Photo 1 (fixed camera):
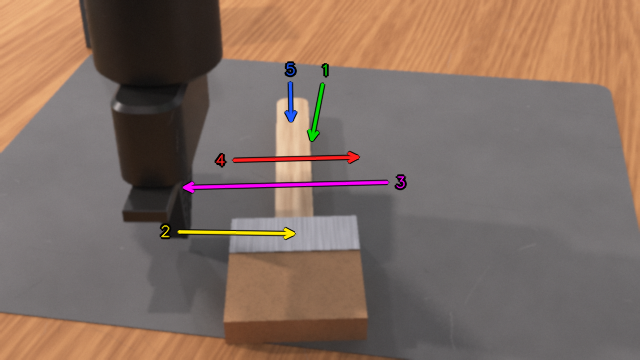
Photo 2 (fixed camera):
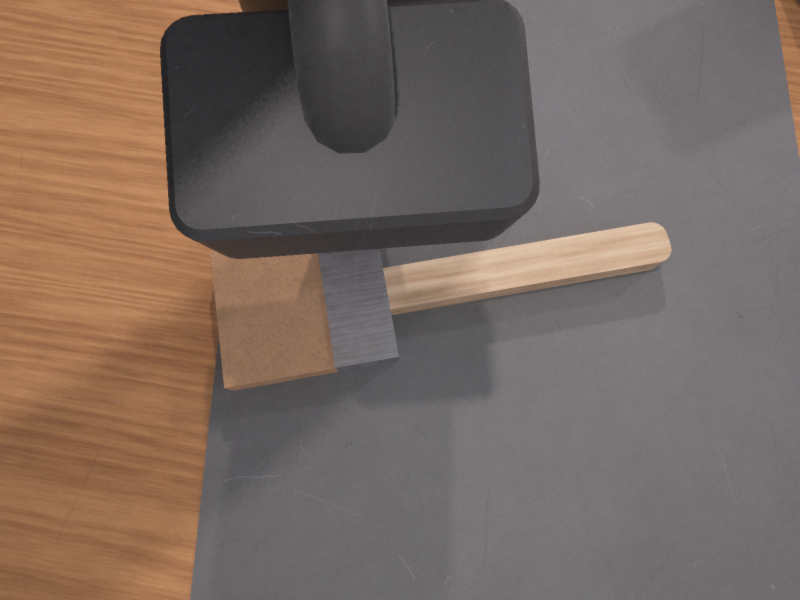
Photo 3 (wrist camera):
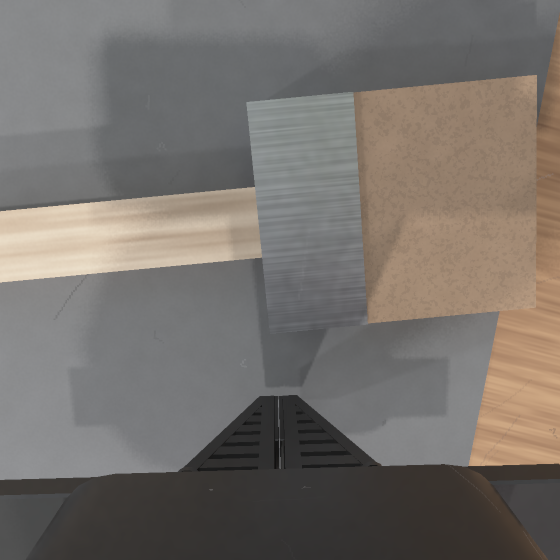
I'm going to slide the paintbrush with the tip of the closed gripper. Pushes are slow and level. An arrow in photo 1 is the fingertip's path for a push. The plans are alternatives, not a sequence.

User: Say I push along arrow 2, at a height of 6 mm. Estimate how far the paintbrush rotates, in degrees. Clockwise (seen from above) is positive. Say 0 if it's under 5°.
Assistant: -9

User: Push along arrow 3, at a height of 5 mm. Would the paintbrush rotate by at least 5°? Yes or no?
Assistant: Yes
